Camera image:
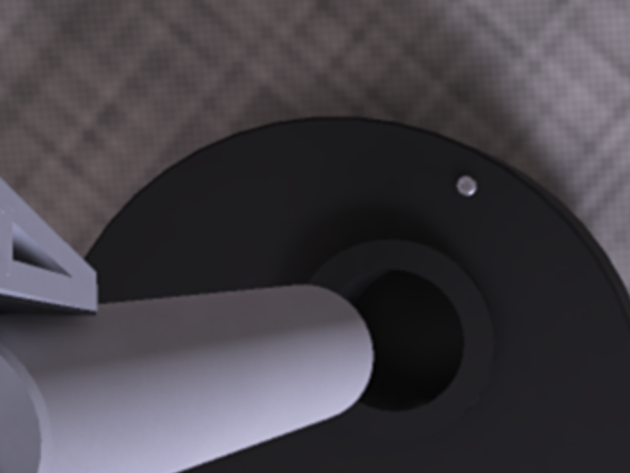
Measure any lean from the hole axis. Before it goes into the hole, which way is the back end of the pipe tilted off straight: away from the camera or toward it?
The back end is tilted 6° away from the camera.
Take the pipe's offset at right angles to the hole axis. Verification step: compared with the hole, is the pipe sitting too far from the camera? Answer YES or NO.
YES
